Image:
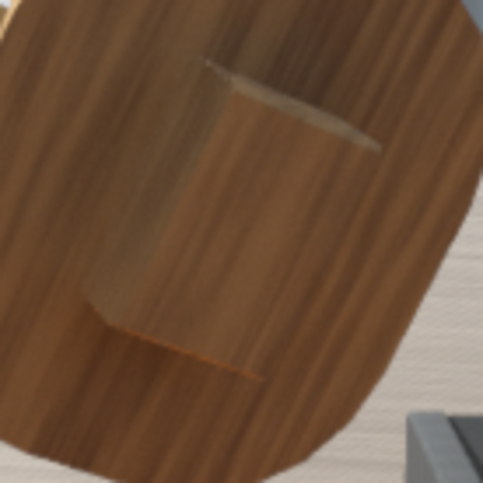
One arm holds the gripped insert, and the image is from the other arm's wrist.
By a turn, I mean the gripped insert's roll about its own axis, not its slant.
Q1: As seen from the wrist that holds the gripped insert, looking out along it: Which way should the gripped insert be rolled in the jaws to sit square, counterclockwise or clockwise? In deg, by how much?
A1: Clockwise, 17°

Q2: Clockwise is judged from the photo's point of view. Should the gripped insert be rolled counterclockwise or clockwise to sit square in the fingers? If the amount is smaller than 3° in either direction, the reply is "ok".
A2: Counterclockwise

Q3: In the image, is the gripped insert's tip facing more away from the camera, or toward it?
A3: Toward

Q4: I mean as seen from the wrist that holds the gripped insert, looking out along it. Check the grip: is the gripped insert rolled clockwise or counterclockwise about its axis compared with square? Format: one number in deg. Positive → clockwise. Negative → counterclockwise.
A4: -17

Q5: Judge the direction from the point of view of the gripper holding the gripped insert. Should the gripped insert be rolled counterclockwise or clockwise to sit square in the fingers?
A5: Clockwise
